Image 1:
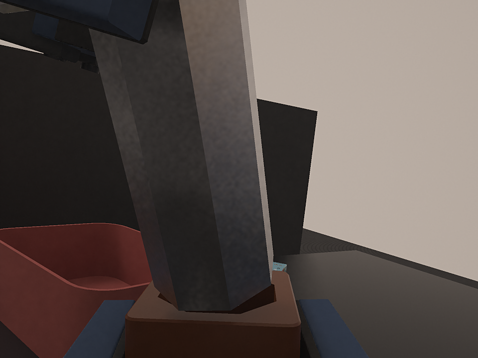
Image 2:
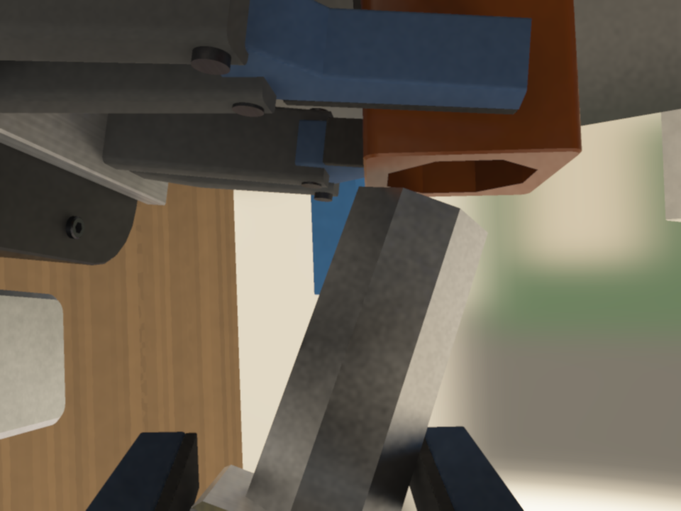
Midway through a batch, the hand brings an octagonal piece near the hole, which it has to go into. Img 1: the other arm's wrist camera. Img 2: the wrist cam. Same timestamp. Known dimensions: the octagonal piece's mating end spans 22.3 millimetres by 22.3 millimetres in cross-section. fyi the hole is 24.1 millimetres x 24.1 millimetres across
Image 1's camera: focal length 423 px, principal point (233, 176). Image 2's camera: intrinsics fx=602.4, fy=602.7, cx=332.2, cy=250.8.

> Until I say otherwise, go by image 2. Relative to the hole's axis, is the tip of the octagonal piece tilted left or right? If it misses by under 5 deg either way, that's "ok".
right

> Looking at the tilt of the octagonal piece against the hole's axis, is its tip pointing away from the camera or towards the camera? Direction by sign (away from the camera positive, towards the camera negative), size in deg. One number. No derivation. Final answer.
+10.0

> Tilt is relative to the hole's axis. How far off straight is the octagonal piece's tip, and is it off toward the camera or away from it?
10.0°, away from the camera
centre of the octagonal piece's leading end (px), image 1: (215, 270)
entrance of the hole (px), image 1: (218, 290)
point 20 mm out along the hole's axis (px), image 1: (220, 197)
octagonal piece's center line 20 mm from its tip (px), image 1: (199, 178)
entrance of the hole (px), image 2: (458, 178)
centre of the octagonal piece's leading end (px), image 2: (417, 216)
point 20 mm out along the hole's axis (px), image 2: (462, 295)
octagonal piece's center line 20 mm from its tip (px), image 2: (380, 327)
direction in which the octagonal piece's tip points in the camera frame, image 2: [0.34, -0.92, 0.21]
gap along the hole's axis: 6.5 mm
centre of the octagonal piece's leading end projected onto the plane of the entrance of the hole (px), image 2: (416, 179)
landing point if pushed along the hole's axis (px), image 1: (215, 302)
